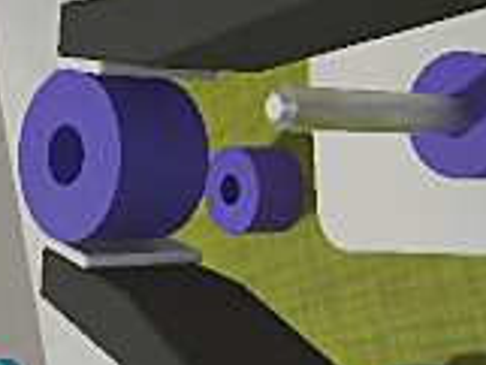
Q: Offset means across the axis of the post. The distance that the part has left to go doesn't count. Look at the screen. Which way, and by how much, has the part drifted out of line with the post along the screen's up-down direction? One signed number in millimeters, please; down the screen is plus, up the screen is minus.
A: +9.4 mm

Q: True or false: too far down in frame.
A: True

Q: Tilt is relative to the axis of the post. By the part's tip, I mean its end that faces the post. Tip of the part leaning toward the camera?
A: No

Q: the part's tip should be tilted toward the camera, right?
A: yes

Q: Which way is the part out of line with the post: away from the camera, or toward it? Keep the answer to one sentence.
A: It is out of line toward the camera.
